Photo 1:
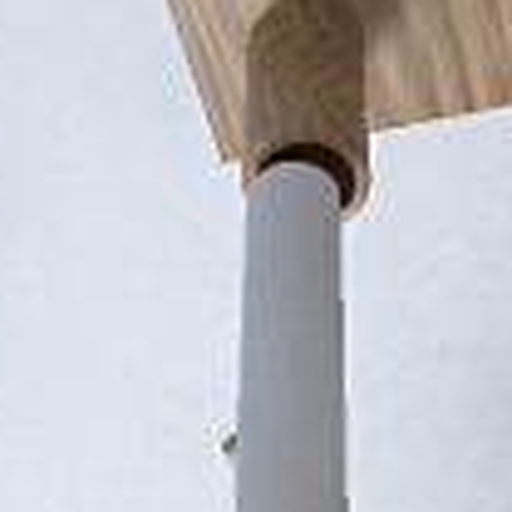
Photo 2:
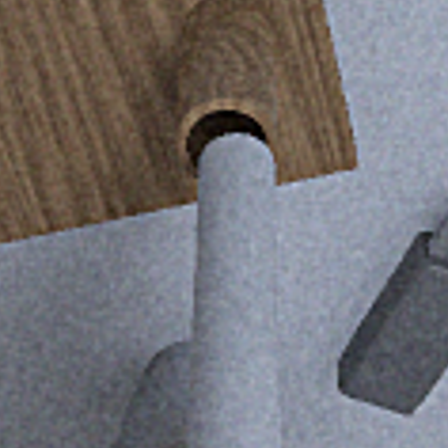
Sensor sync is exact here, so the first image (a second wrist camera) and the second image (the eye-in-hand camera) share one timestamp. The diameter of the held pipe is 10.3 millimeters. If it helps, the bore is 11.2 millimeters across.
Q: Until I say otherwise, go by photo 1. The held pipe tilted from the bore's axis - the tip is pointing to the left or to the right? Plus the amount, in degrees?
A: 0°

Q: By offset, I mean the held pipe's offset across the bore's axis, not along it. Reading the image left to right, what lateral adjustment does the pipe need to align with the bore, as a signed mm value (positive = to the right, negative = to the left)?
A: +1.4 mm

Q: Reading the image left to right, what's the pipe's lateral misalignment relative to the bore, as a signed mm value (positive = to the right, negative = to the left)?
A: -1.4 mm
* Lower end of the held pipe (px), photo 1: (293, 201)
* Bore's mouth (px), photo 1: (305, 184)
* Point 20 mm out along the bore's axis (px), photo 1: (306, 296)
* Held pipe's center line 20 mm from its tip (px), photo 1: (292, 317)
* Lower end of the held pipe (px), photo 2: (236, 166)
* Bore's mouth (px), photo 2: (226, 145)
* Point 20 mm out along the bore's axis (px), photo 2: (225, 233)
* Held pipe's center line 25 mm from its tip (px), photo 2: (235, 282)
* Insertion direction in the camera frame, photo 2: [0.01, -0.73, 0.68]
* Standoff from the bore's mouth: 4.2 mm
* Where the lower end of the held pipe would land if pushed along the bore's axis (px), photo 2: (236, 149)
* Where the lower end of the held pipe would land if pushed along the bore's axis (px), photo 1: (293, 179)
